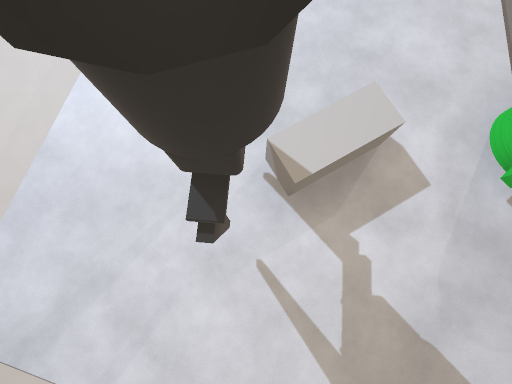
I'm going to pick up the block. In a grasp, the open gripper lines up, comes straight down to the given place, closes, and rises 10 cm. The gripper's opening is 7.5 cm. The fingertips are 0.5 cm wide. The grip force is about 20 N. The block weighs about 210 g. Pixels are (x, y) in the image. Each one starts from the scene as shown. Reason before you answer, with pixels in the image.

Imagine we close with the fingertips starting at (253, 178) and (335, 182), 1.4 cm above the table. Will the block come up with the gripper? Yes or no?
Way in: clear.
The fingers overlap it by 3.5 cm from their tips.
They meet a corner or a slope.
That's too steep for friction to hold.
Answer: No

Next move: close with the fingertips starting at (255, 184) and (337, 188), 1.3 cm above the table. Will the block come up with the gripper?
Way in: clear.
The fingers overlap it by 3.6 cm from their tips.
They meet a corner or a slope.
That's too steep for friction to hold.
Answer: No.
